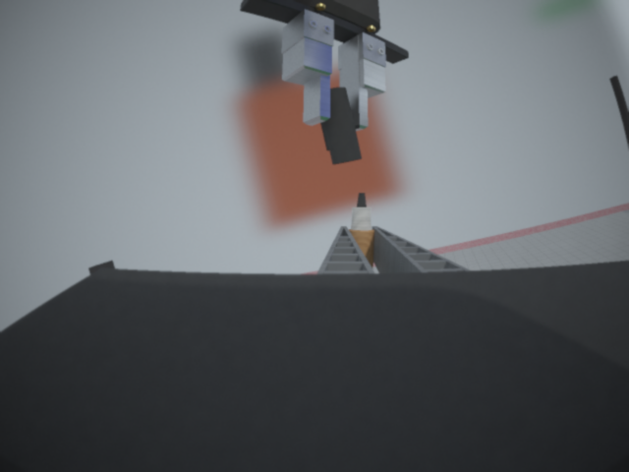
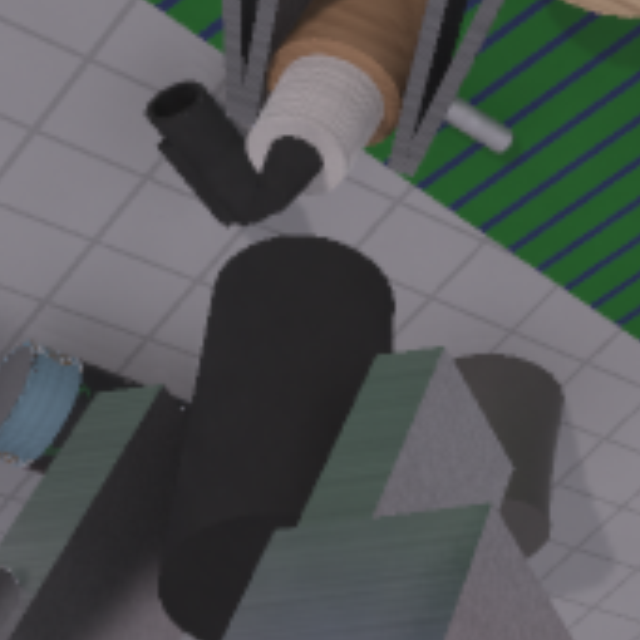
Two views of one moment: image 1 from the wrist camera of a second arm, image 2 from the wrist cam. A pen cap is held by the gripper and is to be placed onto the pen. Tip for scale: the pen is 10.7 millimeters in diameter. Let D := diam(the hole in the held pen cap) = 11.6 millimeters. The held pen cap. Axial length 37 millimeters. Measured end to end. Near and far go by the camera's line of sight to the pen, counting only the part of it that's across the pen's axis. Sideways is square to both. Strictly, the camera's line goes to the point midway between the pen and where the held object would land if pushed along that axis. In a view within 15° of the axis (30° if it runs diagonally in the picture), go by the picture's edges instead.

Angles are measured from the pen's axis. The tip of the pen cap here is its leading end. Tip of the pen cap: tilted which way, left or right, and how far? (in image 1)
12° to the right
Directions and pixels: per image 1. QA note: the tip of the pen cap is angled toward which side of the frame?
Right
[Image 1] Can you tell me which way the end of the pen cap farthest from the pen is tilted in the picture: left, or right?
Left
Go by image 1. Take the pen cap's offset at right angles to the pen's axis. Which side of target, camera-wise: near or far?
Near.
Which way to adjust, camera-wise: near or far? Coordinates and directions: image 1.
Far.
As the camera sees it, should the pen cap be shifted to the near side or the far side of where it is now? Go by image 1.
the far side
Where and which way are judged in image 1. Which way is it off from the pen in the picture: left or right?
Left
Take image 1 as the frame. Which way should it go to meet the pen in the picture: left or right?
Right
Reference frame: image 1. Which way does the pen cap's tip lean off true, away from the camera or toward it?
Away
